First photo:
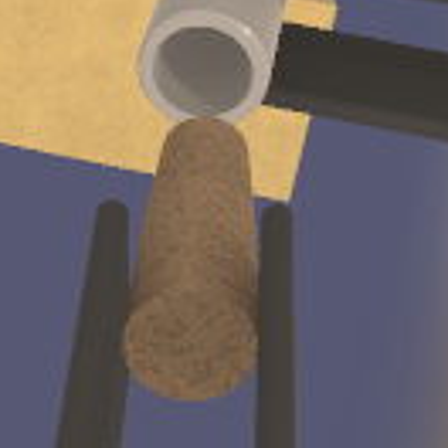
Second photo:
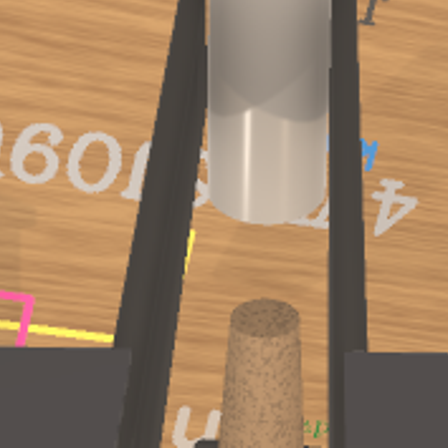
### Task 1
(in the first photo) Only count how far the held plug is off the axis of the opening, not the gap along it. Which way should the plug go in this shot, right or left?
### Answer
It should go left.
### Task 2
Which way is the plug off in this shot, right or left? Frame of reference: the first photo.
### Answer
It's off to the right.
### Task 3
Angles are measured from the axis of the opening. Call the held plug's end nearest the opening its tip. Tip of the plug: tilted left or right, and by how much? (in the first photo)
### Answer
Left by 5.1°
